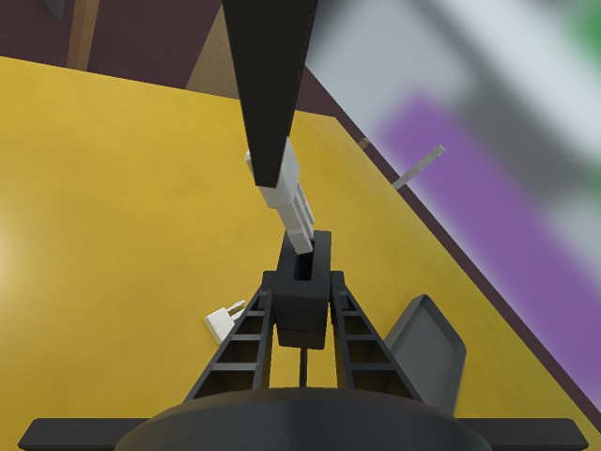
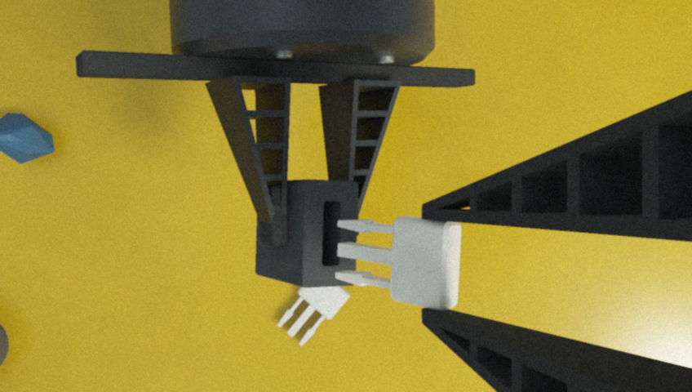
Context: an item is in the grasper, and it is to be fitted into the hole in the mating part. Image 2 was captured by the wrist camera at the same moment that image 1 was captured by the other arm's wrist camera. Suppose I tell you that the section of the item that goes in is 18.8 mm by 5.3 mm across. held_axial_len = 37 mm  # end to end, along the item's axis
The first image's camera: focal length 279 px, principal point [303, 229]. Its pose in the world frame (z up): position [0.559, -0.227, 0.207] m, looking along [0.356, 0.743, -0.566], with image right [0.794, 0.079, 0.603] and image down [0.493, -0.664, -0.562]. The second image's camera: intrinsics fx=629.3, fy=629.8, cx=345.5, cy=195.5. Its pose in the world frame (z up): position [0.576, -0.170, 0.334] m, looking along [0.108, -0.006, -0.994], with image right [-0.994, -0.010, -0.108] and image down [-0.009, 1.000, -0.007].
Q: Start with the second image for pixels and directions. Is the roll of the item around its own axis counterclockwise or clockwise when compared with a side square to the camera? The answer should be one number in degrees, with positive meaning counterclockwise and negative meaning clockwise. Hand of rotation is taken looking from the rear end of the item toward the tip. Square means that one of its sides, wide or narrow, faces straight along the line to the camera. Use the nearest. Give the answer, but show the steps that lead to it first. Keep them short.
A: Across its tip, its midline runs from [341, 277] to [343, 219]
Square to the camera, that would run from [337, 277] to [346, 220]
So it's rolled about 10° counterclockwise
=> 10
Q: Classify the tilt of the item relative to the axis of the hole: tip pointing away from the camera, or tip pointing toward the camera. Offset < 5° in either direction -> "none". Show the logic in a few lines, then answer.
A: Tip at [342, 248]
30 mm back along its center line: [429, 262]
If it were straight, that would be at [403, 257]
The difference has a component of 30.4 px away from the camera
At about 3.08 px/mm, that's 30.4 / 3.08 = 9.9 mm
Its rear end leans asin(9.9 / 30) = 19° that way, so its tip points toward the camera
=> toward
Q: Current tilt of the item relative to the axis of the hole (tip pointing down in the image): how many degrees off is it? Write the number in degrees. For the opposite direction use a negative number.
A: -1
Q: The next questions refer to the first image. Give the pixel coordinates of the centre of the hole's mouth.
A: [304, 258]
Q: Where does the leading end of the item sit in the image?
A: [306, 236]
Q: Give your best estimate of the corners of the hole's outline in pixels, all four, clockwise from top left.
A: [299, 239], [315, 240], [311, 281], [292, 279]
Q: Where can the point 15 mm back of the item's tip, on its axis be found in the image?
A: [291, 201]
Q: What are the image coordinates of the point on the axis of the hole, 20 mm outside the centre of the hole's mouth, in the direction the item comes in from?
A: [304, 215]
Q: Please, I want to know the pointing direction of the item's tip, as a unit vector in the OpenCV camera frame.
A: [0.32, 0.76, 0.56]
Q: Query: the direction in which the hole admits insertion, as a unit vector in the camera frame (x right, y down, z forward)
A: [0.01, 0.75, 0.67]
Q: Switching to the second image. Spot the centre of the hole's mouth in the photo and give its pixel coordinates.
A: [331, 233]
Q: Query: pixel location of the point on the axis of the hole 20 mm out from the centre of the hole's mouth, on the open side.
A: [368, 237]
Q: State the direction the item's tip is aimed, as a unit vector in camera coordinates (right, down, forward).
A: [-0.77, -0.07, 0.64]
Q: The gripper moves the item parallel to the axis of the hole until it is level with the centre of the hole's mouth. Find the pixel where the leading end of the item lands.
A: [330, 247]
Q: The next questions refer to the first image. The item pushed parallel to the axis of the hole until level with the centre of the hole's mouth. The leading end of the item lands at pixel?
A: [306, 250]
